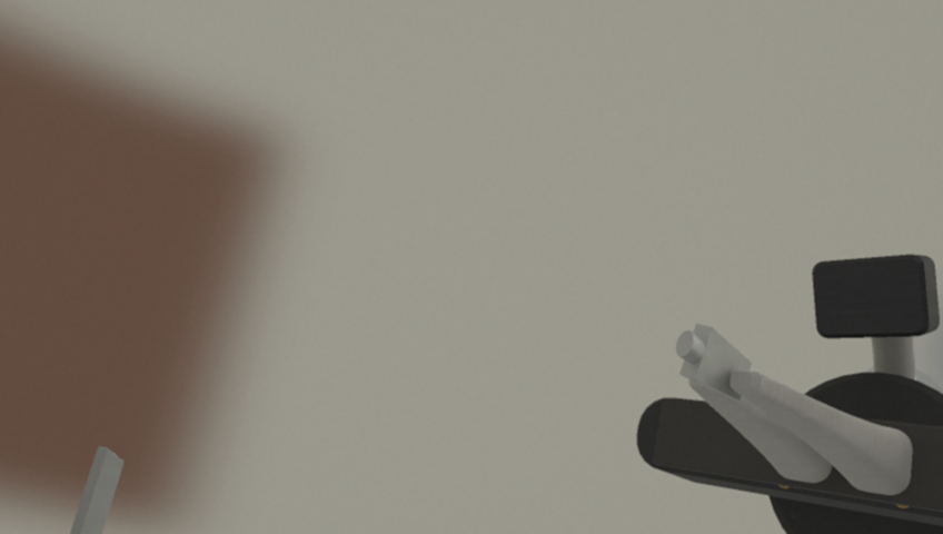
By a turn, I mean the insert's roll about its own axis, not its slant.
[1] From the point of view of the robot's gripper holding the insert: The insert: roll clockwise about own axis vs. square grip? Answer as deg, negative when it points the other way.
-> -10
